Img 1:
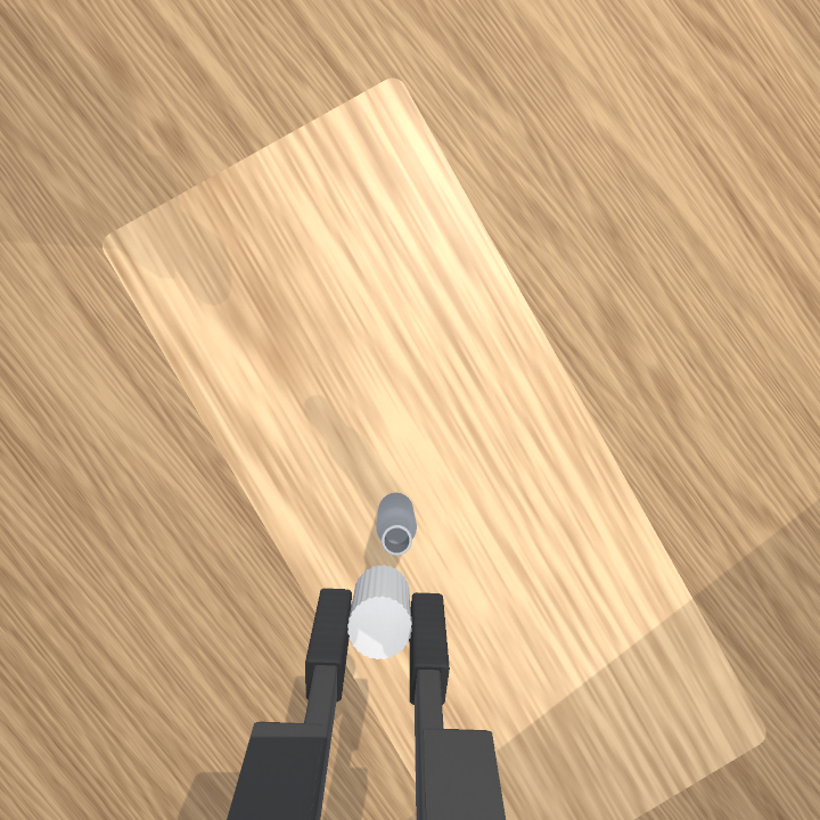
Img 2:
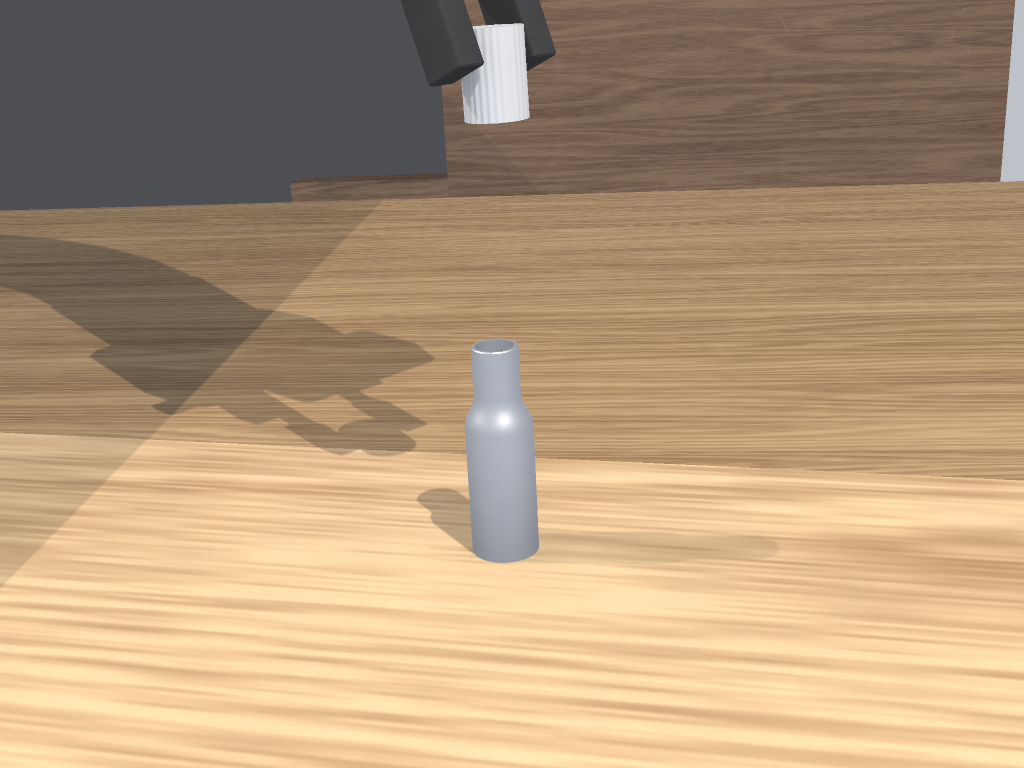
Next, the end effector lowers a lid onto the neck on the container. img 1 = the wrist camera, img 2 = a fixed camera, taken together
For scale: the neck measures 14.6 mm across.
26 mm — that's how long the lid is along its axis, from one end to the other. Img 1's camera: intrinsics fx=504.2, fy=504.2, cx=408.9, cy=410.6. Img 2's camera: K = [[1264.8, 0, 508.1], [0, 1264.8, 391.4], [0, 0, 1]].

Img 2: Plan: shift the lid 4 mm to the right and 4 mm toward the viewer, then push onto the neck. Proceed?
Not yet. That move goes the wrong way. Shift the lid 4 mm to the left and 4 mm toward the viewer. Then slide it straight on.

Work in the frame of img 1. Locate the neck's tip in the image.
[396, 540]

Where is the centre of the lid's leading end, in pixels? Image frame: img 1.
[382, 592]

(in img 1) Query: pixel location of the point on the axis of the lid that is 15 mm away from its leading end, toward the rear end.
[380, 611]

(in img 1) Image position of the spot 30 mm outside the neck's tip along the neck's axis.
[397, 560]

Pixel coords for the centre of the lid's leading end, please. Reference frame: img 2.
[497, 119]

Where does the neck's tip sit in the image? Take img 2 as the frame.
[494, 345]

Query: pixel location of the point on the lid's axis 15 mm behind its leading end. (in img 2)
[493, 66]

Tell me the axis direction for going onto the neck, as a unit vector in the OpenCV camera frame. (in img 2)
[0.05, 0.94, 0.34]

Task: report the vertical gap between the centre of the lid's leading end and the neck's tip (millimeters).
67 mm

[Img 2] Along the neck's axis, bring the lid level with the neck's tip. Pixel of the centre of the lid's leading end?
[508, 341]

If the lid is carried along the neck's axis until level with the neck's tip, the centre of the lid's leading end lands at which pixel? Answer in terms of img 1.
[385, 539]
